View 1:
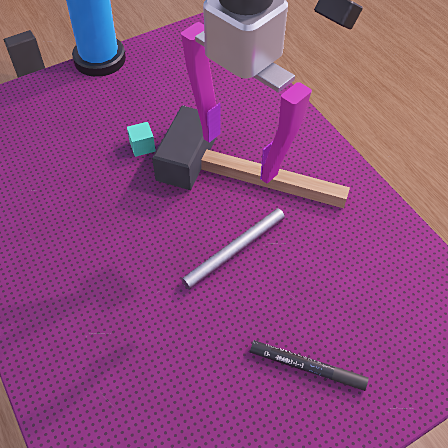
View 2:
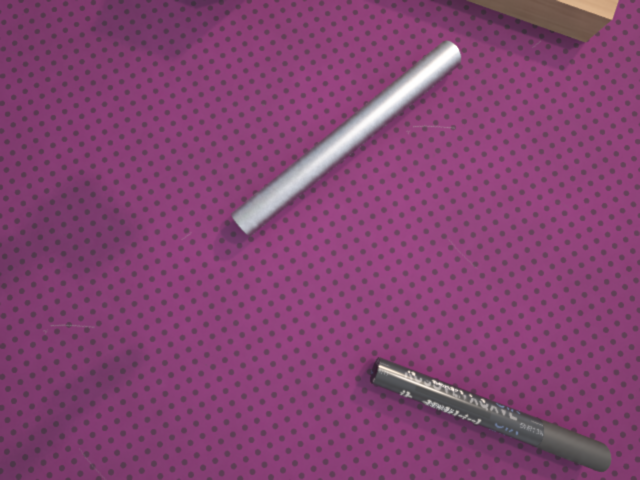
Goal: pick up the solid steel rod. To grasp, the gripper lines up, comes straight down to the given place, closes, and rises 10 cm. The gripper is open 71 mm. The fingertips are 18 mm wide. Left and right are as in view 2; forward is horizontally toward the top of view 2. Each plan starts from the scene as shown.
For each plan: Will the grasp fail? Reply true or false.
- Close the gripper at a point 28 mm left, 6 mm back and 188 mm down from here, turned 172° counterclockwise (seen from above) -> true
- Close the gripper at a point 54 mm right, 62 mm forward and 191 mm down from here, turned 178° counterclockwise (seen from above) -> true
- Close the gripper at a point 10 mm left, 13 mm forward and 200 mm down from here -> true
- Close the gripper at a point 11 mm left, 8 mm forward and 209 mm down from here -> false
